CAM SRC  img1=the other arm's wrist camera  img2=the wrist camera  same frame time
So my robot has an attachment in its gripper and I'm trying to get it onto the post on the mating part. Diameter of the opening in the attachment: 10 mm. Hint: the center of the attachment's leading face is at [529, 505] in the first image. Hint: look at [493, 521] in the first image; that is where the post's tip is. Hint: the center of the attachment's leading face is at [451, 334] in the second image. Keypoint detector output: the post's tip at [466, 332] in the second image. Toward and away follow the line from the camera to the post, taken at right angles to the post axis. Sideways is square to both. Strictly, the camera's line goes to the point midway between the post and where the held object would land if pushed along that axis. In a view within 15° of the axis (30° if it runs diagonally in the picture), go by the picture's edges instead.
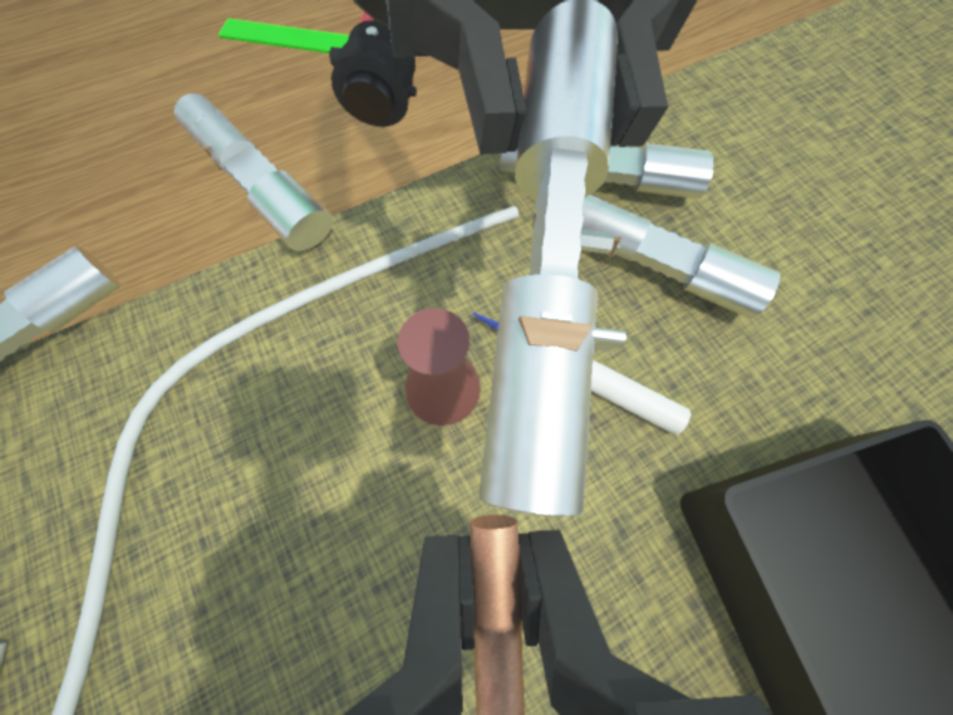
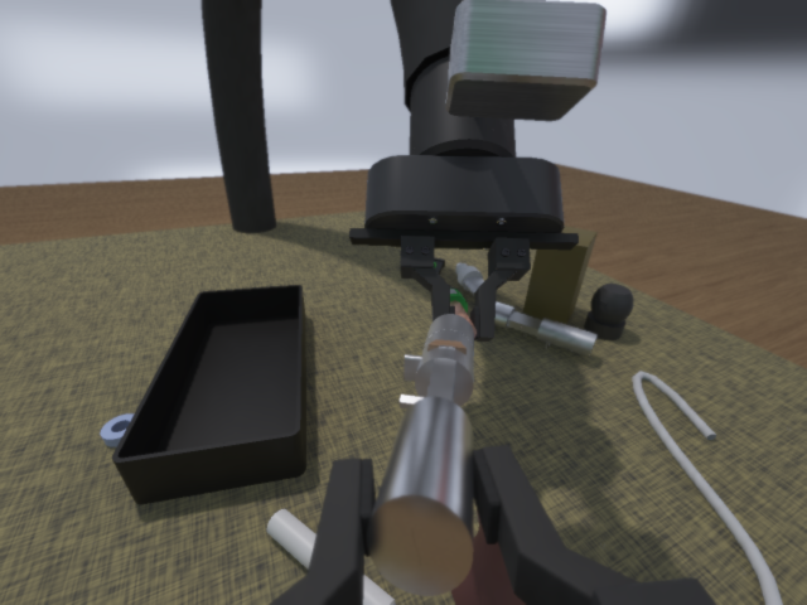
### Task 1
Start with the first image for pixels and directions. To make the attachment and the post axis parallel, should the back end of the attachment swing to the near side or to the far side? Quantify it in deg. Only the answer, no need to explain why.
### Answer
near side, 7.1°
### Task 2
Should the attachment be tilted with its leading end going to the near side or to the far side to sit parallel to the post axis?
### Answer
far side
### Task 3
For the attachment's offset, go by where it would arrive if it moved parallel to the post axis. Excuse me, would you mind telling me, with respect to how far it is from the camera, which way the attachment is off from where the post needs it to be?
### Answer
Too far from the camera
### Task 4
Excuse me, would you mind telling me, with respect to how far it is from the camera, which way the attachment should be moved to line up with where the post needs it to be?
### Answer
Nearer the camera
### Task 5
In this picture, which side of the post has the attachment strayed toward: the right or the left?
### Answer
It has strayed toward the right.
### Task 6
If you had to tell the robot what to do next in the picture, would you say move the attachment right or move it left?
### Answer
I'd say move it left.
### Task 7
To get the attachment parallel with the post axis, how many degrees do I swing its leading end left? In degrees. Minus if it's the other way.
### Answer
-8.1
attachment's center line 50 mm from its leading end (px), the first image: [551, 273]
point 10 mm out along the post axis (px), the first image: [492, 471]
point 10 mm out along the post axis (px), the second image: [469, 339]
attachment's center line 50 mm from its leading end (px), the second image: [442, 391]
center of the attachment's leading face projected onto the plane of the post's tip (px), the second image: [450, 333]
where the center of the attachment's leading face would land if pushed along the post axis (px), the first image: [530, 519]
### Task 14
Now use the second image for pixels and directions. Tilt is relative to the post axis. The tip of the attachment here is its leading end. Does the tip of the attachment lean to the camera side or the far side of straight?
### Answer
It leans to the camera side, by 1.8°.
